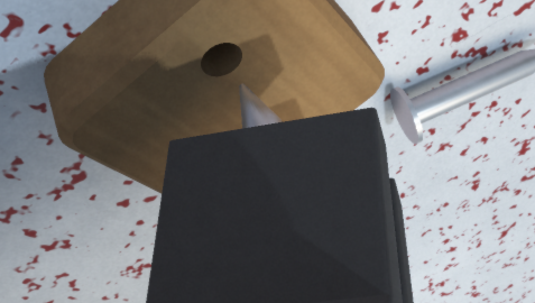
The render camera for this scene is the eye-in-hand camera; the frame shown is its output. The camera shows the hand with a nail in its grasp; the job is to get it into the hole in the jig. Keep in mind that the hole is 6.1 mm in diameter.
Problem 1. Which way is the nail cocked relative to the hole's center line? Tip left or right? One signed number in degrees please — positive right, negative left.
1
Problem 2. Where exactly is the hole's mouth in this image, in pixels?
(221, 59)
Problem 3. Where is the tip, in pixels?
(241, 85)
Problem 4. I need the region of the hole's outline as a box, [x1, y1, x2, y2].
[200, 42, 242, 76]
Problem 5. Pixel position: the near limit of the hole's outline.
(214, 45)
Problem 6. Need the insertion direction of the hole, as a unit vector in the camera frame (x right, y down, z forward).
[-0.37, -0.72, 0.58]
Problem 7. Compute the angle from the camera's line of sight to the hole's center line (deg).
45
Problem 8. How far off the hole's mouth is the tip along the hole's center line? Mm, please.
6.2 mm
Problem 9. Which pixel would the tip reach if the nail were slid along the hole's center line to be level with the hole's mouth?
(226, 55)
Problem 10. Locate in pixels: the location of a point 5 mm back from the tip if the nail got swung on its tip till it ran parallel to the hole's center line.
(254, 111)
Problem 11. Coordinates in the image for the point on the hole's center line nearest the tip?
(236, 89)
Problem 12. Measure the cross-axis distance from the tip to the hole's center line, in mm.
0.9
